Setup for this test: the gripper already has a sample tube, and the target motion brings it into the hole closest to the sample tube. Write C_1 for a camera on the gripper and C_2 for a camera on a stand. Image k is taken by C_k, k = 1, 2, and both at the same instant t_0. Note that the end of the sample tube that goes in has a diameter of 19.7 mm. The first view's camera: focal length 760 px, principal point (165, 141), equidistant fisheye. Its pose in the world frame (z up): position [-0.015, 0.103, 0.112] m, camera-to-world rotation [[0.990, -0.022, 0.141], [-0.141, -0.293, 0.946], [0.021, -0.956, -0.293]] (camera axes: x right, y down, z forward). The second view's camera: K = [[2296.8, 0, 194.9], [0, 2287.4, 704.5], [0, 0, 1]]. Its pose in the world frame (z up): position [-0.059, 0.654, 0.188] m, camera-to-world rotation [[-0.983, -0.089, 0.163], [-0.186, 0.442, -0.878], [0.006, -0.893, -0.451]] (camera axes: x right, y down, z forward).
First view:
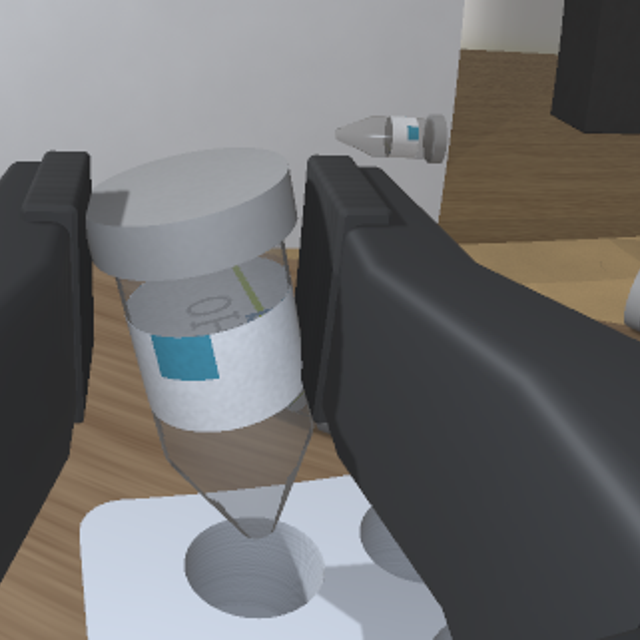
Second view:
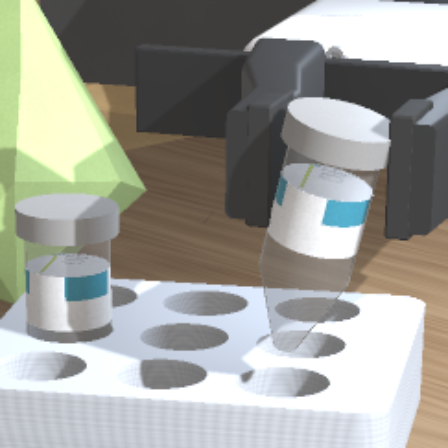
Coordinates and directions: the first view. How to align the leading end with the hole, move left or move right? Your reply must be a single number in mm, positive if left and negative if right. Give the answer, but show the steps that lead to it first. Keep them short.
Leading end at (258, 526), hole at (254, 564)
Gap along the axis ≈ 8.1 mm
Pushed straight in, it lands at (253, 563)
Its miss has a component of 1.8 px left
Scale that way ≈ 6.82 px/mm
Offset = 1.8 / 6.82 = 0.3 mm
Answer: -0.3
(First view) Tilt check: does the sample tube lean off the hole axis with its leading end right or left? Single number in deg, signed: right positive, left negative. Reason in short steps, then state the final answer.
Leading end at (258, 526)
50 mm back along its center line: (186, 200)
If it were straight, that would be at (294, 197)
The difference has a component of 107.4 px left
At about 9.07 px/mm, that's 107.4 / 9.07 = 11.8 mm
Its top leans asin(11.8 / 50) = 14° that way, so its leading end points right
Answer: 14
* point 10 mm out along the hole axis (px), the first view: (261, 519)
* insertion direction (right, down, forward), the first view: [-0.02, 0.96, 0.29]
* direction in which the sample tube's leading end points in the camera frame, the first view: [0.21, 0.95, 0.25]
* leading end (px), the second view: (284, 347)
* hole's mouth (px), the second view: (282, 382)
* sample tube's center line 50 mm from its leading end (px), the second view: (341, 129)
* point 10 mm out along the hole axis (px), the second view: (284, 338)
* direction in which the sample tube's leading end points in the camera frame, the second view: [-0.21, 0.81, 0.54]
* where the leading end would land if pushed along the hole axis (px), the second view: (283, 382)
